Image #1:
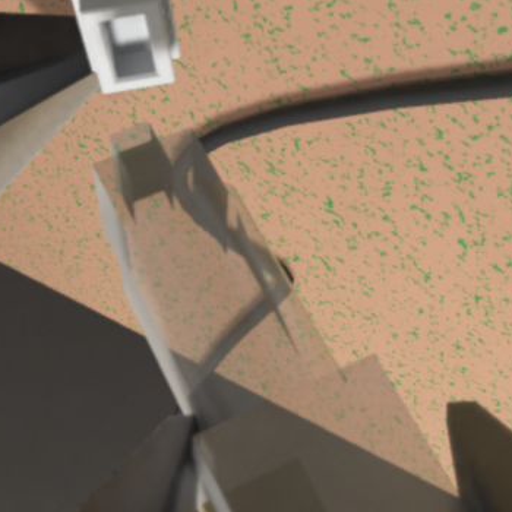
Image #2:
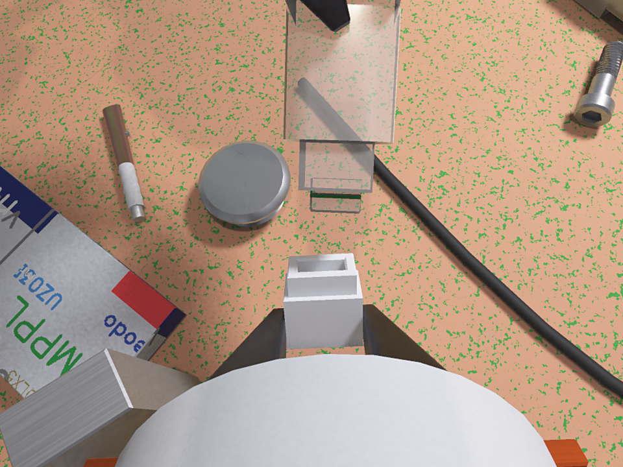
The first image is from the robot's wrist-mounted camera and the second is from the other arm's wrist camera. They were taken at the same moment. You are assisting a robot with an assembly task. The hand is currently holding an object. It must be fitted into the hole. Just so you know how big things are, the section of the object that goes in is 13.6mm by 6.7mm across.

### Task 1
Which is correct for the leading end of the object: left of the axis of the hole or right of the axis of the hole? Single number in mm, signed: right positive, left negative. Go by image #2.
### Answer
4.6
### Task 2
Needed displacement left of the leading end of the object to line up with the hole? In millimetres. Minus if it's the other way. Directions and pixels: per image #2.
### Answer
4.6
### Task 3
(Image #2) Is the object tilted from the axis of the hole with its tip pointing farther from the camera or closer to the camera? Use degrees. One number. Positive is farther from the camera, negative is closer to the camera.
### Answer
-17.2
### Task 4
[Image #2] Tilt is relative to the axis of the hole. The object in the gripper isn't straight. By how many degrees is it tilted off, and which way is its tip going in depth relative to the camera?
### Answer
17.2°, tip toward the camera
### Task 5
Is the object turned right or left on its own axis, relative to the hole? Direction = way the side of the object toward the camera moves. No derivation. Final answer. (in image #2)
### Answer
Left
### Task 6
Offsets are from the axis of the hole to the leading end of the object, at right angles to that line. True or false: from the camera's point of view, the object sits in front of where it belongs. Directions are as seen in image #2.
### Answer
True
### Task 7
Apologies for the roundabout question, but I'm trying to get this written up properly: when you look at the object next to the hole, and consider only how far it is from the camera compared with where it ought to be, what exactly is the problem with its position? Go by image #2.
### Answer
It's too close to the camera
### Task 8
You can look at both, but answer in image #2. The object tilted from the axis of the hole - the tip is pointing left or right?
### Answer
Left
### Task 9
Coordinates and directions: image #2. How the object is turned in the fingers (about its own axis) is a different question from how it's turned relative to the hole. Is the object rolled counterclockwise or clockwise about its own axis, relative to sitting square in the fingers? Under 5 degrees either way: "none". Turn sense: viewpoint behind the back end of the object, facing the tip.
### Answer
Clockwise
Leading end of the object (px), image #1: (130, 152)
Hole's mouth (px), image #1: (130, 50)
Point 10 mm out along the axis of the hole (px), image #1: (136, 95)
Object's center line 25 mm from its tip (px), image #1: (196, 276)
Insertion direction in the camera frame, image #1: [-0.17, -0.81, 0.56]
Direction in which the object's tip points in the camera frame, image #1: [-0.45, -0.76, 0.46]
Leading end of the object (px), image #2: (335, 211)
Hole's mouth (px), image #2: (321, 264)
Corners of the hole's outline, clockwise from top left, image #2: (298, 259), (344, 257), (345, 269), (297, 271)
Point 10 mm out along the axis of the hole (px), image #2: (319, 233)
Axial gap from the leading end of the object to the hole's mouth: 17.8 mm
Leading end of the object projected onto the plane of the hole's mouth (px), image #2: (337, 267)
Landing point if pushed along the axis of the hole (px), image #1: (120, 70)
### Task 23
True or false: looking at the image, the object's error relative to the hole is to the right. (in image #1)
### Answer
False
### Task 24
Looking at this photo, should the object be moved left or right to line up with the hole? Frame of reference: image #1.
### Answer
It should be moved right.
